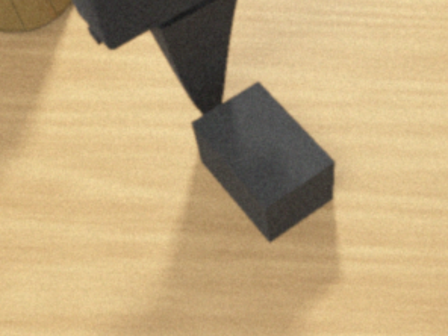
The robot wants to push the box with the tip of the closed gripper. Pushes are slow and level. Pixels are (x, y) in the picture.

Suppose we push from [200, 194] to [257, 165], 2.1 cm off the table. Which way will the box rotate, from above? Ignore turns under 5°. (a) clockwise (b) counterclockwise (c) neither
c
